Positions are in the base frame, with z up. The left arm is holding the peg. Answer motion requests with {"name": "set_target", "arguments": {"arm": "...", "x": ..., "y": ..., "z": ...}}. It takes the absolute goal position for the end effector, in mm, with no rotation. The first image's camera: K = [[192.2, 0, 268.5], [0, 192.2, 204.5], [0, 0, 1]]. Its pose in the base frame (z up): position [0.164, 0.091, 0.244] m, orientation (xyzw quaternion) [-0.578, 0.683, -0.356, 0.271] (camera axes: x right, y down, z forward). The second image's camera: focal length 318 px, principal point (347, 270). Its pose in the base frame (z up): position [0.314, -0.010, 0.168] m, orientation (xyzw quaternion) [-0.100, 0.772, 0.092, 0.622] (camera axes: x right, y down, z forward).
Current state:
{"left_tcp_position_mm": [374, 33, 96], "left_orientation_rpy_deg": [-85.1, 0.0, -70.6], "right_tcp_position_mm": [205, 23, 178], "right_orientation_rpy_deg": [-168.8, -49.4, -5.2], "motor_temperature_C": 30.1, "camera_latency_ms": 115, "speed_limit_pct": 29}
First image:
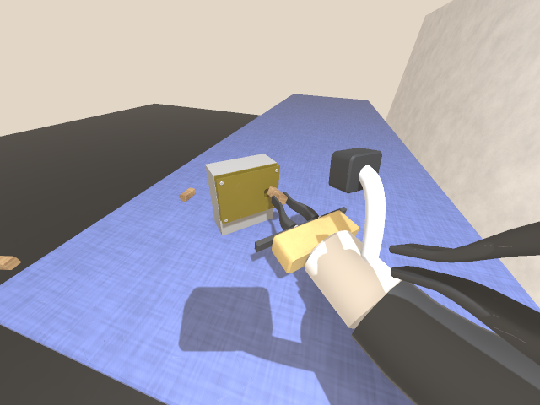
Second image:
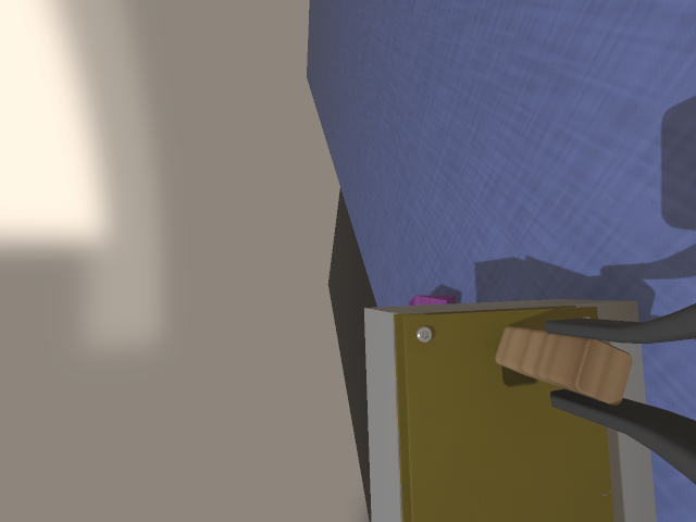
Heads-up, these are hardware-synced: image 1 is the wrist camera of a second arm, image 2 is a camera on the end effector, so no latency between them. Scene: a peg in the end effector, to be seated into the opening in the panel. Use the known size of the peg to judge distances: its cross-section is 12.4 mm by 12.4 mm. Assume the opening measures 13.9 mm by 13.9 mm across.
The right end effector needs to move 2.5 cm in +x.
{"name": "set_target", "arguments": {"arm": "right", "x": 230, "y": 23, "z": 178}}
